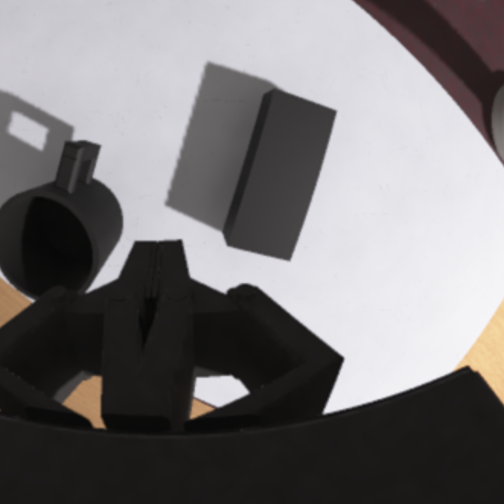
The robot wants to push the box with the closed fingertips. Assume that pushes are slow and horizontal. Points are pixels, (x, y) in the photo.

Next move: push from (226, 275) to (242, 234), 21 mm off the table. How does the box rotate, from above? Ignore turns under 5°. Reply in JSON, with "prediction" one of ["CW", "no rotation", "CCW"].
{"prediction": "no rotation"}
